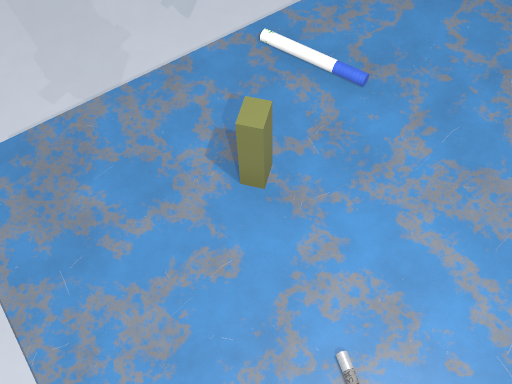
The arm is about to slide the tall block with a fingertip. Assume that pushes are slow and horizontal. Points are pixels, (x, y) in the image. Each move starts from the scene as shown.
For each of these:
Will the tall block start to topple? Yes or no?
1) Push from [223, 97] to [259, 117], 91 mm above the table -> Yes
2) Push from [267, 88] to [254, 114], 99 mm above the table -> Yes
